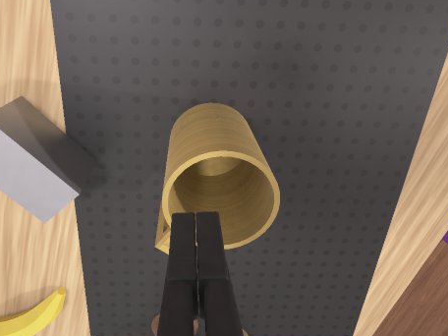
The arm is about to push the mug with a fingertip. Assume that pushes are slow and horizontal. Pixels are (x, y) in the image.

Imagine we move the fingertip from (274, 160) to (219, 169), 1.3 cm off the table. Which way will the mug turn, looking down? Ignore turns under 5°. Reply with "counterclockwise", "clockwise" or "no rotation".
clockwise
